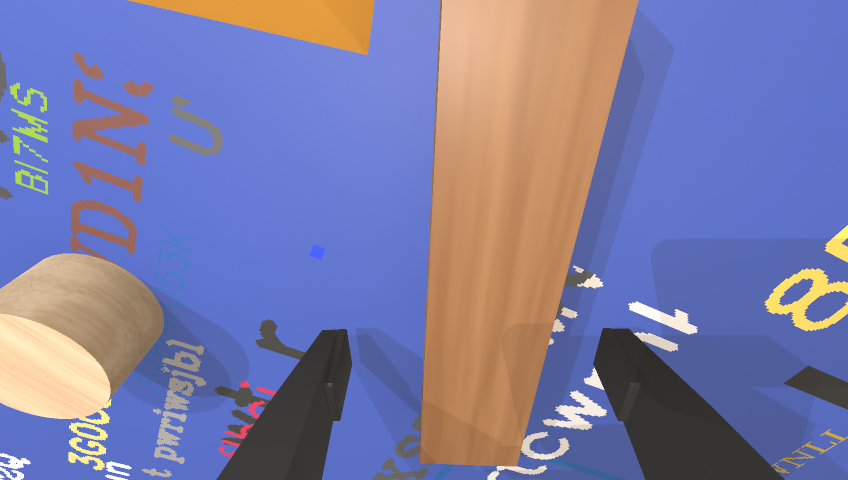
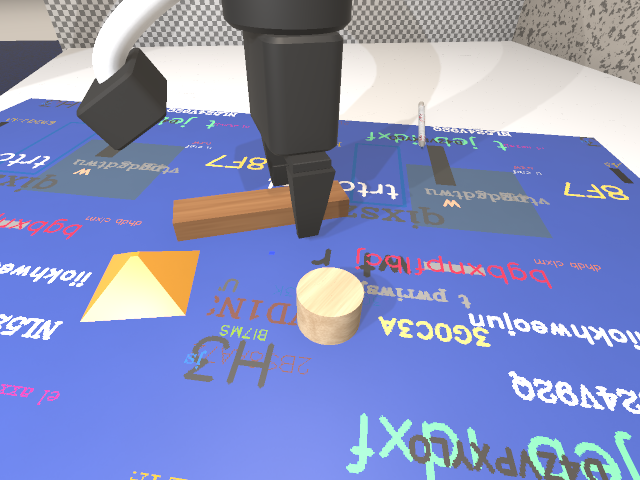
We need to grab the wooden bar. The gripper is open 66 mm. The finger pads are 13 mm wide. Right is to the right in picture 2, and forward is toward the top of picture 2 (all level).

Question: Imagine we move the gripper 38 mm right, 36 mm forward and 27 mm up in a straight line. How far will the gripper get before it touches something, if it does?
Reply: All the way
